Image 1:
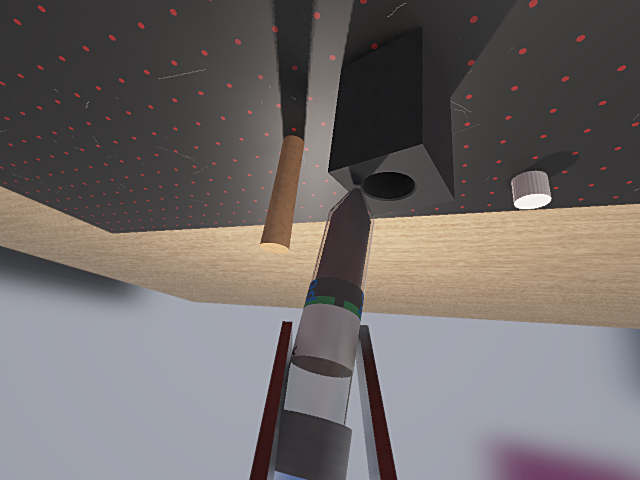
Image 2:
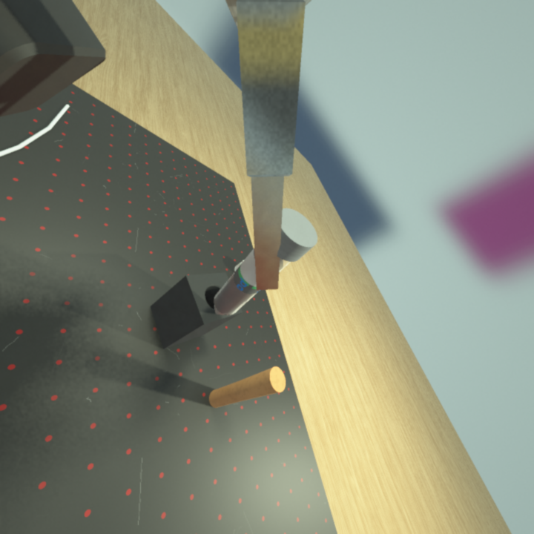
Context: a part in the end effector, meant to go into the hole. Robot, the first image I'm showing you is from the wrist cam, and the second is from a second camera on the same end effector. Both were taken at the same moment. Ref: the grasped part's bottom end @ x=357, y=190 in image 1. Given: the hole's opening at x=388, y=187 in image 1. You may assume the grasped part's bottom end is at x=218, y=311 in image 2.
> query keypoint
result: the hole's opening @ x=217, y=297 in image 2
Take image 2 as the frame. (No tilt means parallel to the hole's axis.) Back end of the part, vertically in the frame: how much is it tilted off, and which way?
8°, up
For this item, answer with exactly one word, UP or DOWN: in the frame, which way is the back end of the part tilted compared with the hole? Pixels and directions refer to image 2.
UP
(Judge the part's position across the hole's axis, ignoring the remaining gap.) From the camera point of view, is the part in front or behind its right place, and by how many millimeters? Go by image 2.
In front, 9.6 mm
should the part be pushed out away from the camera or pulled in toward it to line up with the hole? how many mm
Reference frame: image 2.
pushed out away from the camera, 9.6 mm
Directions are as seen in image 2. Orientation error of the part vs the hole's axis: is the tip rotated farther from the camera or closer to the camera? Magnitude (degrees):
14° farther
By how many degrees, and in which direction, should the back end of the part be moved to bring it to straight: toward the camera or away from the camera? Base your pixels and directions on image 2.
14°, away from the camera
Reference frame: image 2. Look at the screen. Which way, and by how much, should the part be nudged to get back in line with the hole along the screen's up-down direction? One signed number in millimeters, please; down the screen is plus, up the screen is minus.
-10.0 mm
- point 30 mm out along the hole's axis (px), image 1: x=385, y=249
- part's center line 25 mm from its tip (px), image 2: x=230, y=298
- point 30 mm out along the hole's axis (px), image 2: x=240, y=281
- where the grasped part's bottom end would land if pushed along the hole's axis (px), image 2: x=216, y=312
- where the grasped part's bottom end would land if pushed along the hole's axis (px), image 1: x=357, y=186
